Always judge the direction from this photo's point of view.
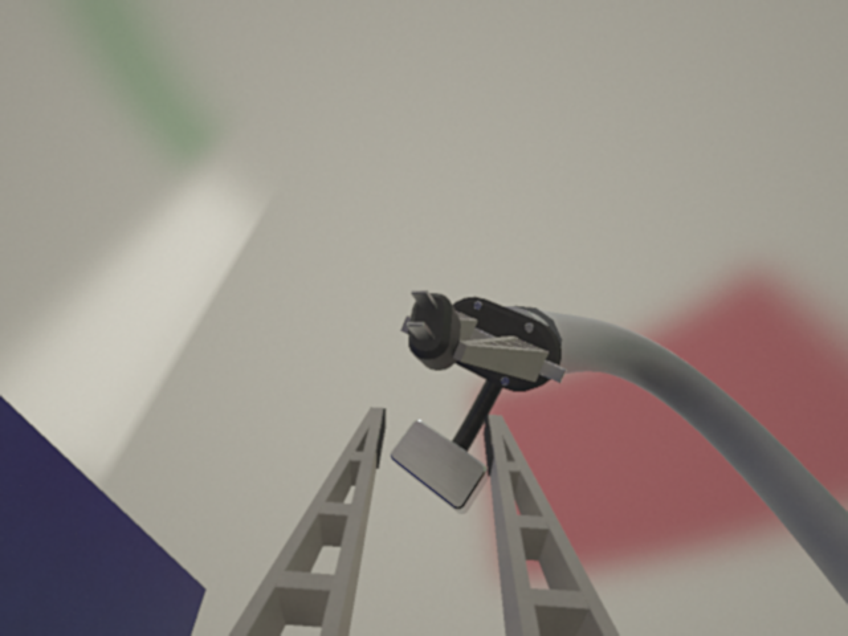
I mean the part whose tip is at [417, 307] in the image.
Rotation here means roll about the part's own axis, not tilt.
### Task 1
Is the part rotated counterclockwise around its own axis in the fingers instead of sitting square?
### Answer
Yes
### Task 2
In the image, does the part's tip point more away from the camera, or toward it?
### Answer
Toward
